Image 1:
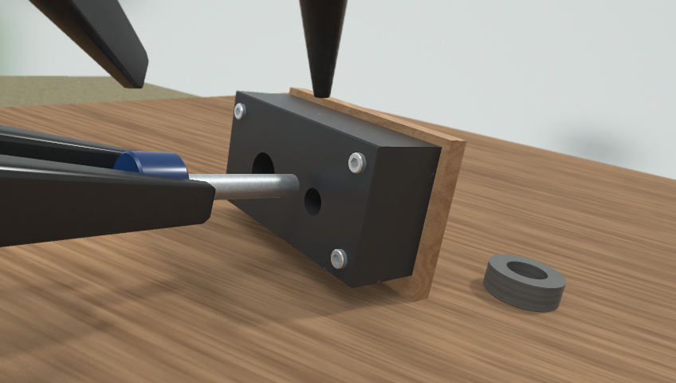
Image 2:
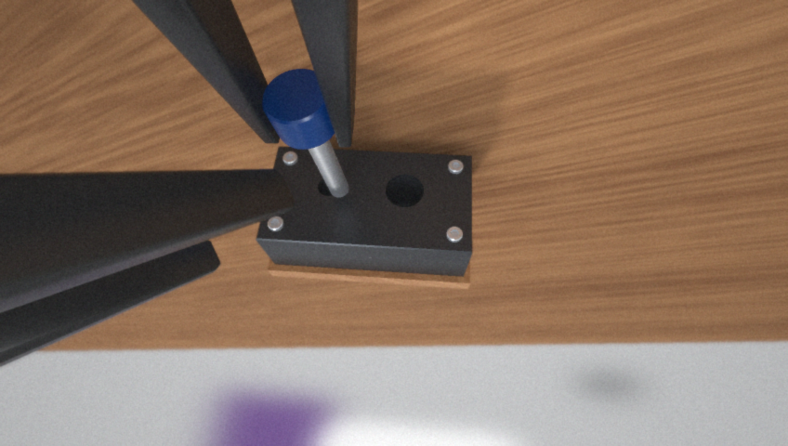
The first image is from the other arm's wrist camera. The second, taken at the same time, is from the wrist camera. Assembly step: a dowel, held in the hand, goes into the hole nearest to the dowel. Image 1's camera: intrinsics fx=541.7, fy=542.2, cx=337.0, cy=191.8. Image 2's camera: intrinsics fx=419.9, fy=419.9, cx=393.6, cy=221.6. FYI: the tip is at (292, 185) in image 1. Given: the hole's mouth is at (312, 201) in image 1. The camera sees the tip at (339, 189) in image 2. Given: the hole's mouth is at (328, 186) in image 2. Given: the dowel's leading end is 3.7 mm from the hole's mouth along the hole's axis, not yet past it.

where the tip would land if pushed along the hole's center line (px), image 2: (341, 195)
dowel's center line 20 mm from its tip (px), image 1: (227, 186)
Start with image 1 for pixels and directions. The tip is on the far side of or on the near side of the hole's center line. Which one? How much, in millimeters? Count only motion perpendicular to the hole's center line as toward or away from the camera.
far side, 3.2 mm
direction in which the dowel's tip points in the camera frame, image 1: [0.71, -0.02, 0.71]
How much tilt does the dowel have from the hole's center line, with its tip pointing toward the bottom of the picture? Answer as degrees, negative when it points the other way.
+1.2
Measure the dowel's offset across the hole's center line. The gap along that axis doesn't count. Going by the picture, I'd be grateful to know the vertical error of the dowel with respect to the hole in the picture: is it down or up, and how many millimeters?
Up, 4.5 mm
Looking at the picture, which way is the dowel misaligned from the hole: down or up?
Up
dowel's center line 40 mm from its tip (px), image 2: (301, 107)
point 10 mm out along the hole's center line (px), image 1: (280, 204)
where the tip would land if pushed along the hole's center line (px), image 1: (304, 185)
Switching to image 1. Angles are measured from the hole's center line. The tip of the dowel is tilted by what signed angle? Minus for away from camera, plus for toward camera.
-5.1°
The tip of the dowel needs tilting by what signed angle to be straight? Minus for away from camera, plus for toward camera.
+5.1°
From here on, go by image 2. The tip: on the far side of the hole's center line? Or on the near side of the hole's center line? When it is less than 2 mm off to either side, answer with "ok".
near side
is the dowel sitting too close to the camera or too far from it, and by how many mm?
too close to the camera, 4.6 mm
